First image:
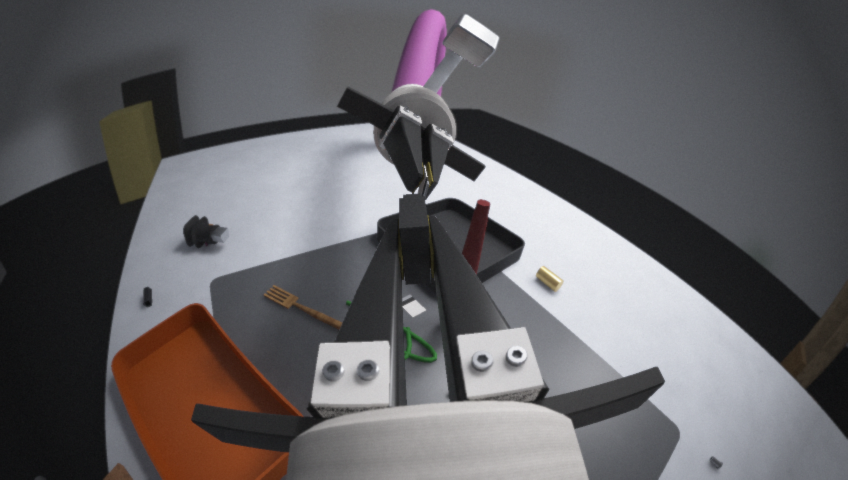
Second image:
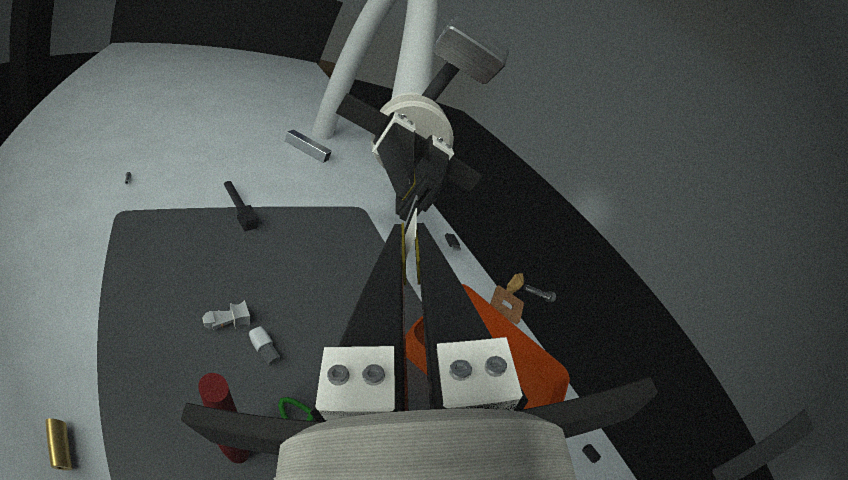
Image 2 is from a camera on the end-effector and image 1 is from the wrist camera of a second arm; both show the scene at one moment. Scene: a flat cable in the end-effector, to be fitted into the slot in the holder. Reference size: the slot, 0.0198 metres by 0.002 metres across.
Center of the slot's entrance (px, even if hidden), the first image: (413,218)
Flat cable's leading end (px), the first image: (423,202)
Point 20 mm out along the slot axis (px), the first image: (411,196)
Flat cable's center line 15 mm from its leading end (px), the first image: (422,190)
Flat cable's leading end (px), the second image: (410,210)
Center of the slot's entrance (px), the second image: (418,203)
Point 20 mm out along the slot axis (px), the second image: (420,225)
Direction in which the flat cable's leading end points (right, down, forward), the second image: [0.00, -0.67, 0.74]
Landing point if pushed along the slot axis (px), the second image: (410,197)
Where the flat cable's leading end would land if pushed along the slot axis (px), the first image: (425,216)

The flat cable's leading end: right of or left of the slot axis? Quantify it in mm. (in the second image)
4.0 mm left

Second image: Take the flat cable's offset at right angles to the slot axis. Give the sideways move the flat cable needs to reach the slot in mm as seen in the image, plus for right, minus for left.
+4.0 mm

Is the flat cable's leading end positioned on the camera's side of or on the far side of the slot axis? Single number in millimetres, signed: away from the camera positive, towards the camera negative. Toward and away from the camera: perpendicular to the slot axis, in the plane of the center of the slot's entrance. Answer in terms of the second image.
-3.8

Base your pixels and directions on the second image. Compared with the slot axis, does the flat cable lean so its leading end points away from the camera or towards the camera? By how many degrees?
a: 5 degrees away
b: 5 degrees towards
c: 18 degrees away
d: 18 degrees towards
b

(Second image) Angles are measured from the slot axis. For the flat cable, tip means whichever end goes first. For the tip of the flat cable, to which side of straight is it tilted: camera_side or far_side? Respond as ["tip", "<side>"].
["tip", "camera_side"]

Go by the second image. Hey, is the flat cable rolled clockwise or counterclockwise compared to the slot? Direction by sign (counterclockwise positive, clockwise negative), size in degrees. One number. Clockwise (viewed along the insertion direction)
+16

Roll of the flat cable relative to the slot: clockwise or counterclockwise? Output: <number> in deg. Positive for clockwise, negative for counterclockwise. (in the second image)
-16

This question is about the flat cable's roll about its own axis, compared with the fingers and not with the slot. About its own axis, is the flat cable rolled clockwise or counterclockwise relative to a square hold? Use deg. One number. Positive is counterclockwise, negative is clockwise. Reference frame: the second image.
-19

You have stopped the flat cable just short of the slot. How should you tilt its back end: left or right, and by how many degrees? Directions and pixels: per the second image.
Right, 4°

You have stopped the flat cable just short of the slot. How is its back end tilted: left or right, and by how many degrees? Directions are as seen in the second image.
Left, 4°

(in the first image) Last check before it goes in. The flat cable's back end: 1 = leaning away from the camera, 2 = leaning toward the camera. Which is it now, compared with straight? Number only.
1

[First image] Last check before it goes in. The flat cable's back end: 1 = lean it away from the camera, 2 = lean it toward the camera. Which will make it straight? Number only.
2
